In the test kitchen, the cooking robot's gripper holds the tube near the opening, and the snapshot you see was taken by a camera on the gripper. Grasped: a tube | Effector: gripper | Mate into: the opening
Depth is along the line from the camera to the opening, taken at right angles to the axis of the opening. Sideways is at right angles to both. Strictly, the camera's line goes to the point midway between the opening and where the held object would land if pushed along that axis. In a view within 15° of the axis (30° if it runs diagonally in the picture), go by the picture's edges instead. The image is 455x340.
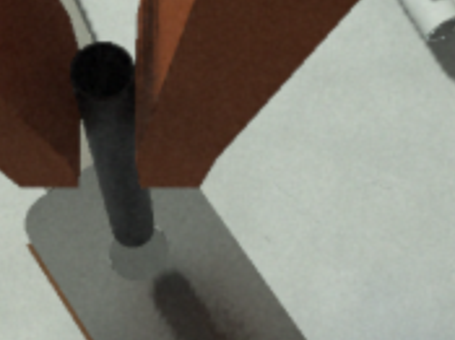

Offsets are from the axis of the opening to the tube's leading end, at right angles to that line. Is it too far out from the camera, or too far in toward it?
Too far out from the camera, 3 mm.
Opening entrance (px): [138, 250]
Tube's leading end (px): [133, 227]
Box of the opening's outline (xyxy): [107, 220, 168, 280]
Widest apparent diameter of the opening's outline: 62 px
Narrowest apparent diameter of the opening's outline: 59 px
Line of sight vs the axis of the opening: 15°
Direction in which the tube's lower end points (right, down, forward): [0.01, 0.29, 0.96]
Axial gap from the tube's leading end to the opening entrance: 0.8 cm
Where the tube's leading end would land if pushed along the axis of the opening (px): [137, 236]
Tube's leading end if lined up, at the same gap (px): [133, 241]
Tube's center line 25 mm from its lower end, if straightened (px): [116, 192]
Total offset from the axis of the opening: 0.3 cm
